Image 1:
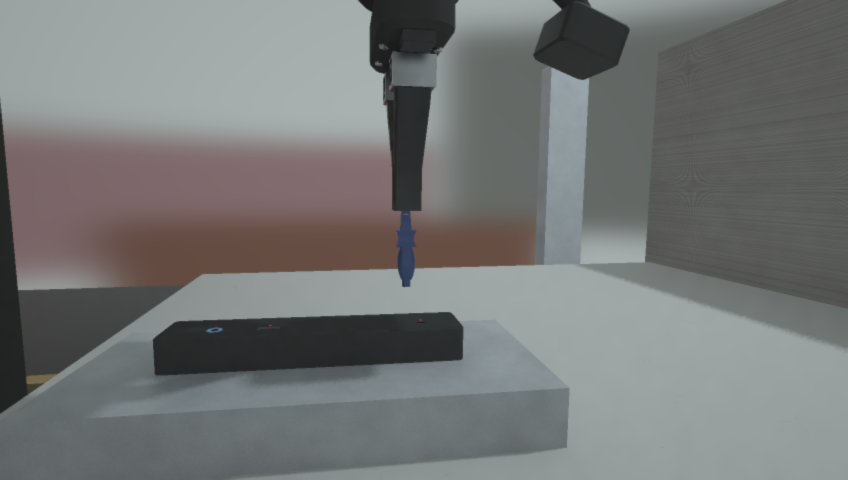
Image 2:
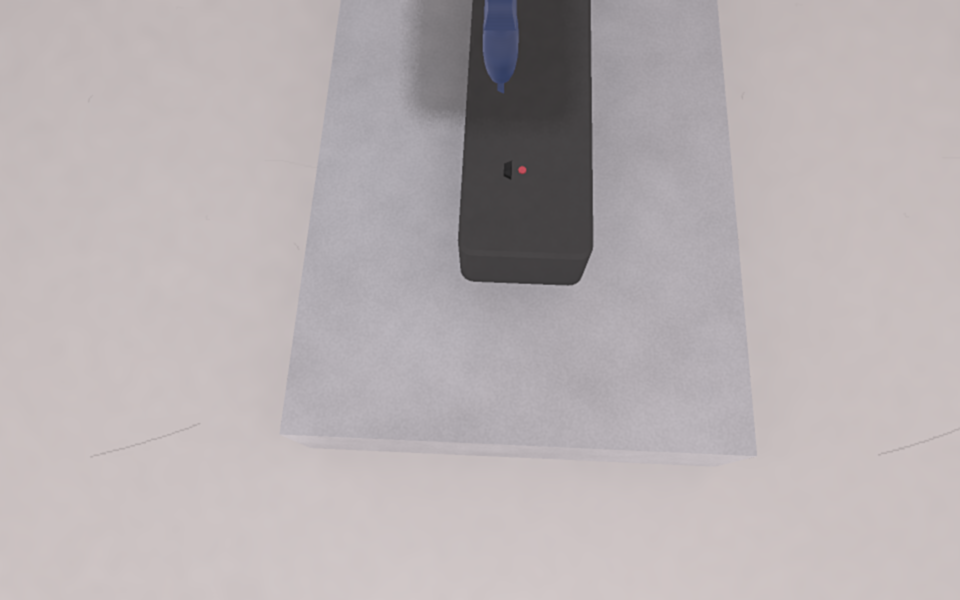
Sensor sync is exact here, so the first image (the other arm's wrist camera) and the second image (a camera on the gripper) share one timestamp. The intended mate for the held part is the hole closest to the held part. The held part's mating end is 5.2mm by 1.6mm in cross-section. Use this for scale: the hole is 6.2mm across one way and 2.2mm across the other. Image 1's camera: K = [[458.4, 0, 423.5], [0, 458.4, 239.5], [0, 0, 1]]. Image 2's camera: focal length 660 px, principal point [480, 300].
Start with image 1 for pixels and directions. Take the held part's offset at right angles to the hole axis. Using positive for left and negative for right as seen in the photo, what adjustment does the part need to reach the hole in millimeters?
-9.2 mm

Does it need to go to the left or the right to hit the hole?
right

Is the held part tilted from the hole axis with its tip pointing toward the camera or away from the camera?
Away

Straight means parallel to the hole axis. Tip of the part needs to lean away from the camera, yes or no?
No

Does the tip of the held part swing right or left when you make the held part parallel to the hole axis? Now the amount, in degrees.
Left, 1.0°

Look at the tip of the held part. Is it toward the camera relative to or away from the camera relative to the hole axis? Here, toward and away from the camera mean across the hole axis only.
Toward
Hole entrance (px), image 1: [421, 322]
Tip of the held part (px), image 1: [406, 286]
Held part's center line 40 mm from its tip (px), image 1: [405, 221]
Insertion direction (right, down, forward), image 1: [-0.01, 0.99, 0.11]
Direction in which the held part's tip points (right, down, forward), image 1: [0.01, 0.99, 0.14]
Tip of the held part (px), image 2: [500, 84]
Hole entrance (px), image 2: [507, 169]
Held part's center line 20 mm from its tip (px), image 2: [500, 24]
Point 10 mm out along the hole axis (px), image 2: [509, 150]
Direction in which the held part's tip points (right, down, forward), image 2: [0.03, 0.34, 0.94]
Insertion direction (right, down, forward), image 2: [0.00, 0.32, 0.95]
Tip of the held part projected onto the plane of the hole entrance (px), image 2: [498, 138]
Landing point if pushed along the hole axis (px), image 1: [406, 324]

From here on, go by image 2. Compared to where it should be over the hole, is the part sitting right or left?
left
